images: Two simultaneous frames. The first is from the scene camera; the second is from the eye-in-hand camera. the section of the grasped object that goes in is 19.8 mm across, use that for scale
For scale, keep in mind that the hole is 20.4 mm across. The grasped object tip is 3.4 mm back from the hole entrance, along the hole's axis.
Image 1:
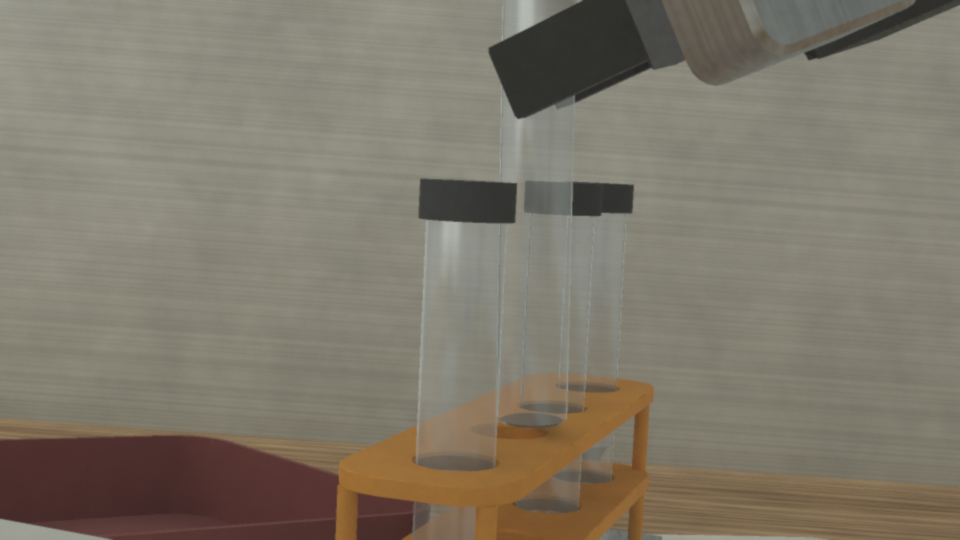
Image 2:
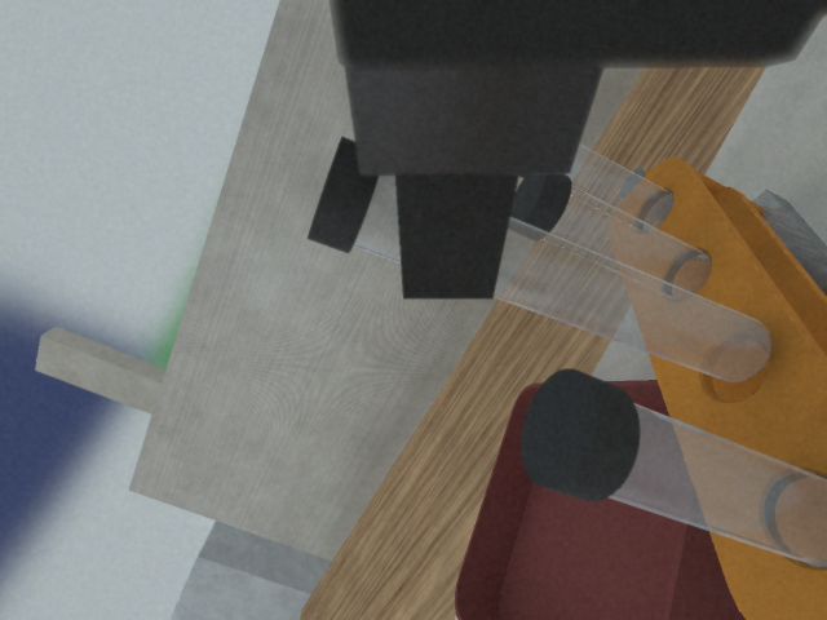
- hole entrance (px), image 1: (509, 430)
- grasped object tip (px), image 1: (531, 420)
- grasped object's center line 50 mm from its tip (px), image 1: (535, 242)
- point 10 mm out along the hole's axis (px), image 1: (511, 395)
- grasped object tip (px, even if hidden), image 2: (738, 349)
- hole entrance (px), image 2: (731, 367)
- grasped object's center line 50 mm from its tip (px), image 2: (600, 295)
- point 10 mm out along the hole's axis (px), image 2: (706, 356)
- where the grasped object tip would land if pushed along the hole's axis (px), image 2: (747, 353)
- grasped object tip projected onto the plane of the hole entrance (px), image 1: (530, 432)

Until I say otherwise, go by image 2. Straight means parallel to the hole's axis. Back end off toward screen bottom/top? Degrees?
Toward screen bottom, 3°

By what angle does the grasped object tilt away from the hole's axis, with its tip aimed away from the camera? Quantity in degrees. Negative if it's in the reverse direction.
2

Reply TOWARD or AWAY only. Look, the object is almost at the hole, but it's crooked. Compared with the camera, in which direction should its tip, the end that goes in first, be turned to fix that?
TOWARD

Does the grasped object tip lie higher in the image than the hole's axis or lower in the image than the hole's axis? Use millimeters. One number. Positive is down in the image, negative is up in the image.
-6

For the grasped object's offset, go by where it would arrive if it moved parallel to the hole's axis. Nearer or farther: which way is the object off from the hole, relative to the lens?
Nearer

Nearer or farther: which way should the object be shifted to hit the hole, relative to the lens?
Farther
